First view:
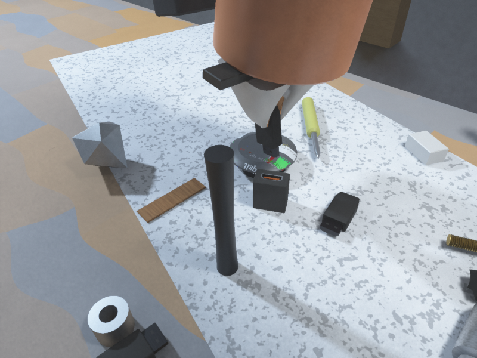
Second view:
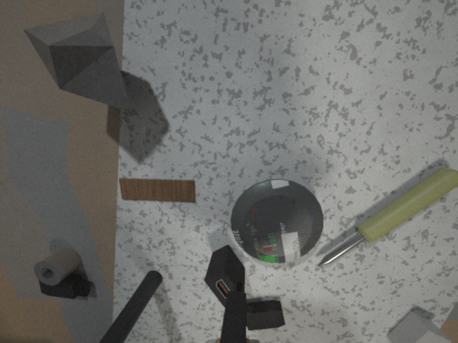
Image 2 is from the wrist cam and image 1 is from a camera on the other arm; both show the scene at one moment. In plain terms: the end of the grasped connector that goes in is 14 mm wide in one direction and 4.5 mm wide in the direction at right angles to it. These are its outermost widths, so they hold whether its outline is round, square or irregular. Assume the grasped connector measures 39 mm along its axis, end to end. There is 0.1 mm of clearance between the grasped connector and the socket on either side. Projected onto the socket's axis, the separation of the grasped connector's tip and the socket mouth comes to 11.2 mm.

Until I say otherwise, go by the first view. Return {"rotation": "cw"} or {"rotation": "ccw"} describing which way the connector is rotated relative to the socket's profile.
{"rotation": "cw"}
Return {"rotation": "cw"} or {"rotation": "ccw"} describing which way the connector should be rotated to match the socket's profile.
{"rotation": "ccw"}
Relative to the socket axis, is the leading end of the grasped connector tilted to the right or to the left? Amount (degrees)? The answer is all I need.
6° right
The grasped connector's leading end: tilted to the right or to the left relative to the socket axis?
right
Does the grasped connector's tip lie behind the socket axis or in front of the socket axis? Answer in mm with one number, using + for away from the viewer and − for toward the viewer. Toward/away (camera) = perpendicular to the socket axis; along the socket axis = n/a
+13
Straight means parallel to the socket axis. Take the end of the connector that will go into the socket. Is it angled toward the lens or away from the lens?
Toward the lens
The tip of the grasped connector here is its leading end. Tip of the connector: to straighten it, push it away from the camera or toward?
Away
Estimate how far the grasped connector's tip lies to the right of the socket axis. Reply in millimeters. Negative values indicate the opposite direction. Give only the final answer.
-2
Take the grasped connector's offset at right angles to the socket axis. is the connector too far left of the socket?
yes
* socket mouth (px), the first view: x=271, y=177
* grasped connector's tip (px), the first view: x=270, y=153
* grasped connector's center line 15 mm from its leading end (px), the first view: x=268, y=136
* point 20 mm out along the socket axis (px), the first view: x=272, y=155
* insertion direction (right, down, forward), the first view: [0.03, 0.76, 0.65]
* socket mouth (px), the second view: x=224, y=290
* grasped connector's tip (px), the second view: x=237, y=293
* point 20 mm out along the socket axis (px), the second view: x=219, y=323
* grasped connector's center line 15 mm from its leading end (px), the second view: x=235, y=318
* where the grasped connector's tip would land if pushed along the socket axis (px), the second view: x=238, y=277
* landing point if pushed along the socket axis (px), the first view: x=269, y=165
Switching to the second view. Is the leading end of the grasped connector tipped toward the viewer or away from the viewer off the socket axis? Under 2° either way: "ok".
away
